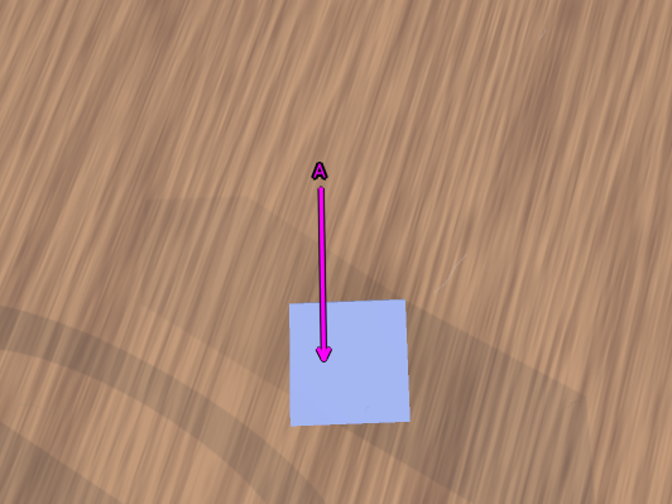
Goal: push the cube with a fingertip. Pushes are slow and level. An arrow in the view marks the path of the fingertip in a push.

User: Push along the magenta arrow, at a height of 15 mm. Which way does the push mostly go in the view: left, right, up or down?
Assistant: down

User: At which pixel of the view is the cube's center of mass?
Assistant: [352, 356]

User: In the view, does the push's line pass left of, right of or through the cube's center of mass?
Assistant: Left of it

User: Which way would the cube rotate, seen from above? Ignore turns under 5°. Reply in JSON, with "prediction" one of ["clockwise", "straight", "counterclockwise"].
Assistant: {"prediction": "counterclockwise"}
